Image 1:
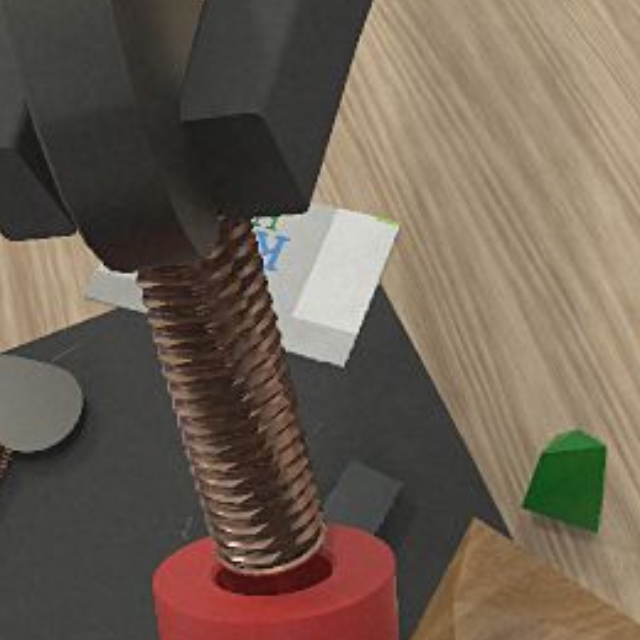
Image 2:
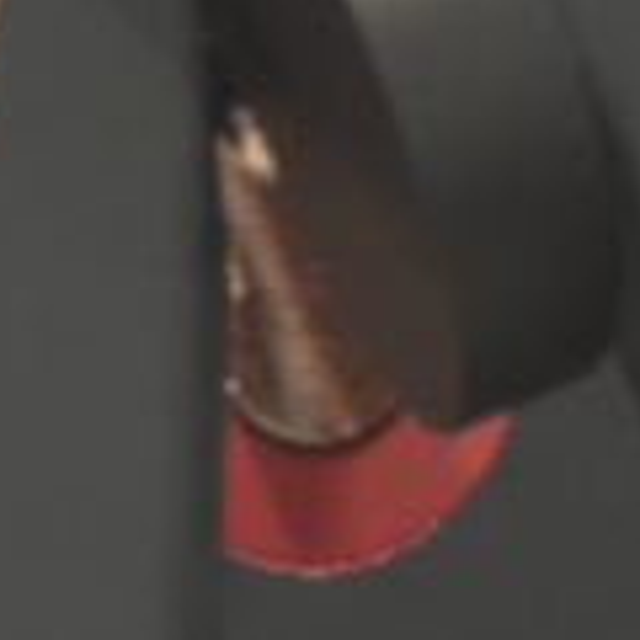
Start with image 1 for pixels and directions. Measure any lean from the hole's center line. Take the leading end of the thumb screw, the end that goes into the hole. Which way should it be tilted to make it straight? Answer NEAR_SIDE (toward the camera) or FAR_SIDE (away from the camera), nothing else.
NEAR_SIDE
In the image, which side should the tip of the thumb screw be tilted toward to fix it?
Left
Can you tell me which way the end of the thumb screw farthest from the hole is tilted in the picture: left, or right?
Left
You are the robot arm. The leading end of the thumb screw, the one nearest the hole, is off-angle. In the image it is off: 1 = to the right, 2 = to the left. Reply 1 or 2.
1
